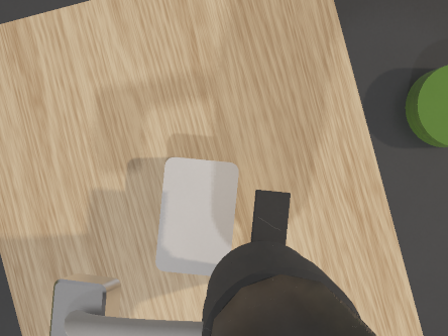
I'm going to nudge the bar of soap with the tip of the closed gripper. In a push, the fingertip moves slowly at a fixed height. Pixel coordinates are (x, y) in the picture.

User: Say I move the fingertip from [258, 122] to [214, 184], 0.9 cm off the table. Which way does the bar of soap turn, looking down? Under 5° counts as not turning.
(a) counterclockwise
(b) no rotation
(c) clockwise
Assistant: b

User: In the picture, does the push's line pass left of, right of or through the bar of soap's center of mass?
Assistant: Through it

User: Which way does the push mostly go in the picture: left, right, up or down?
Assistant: down
